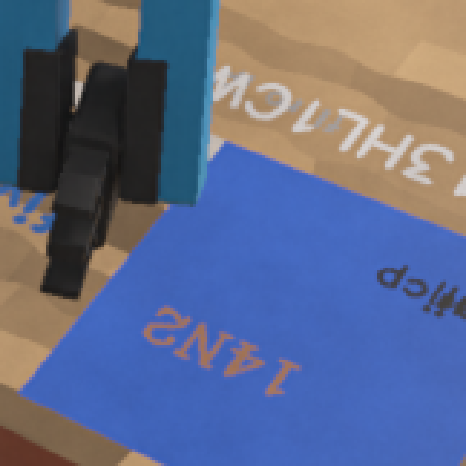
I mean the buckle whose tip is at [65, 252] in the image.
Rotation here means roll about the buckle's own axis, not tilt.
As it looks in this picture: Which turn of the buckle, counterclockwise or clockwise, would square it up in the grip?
counterclockwise
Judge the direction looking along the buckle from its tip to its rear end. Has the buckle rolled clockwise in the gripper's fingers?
yes
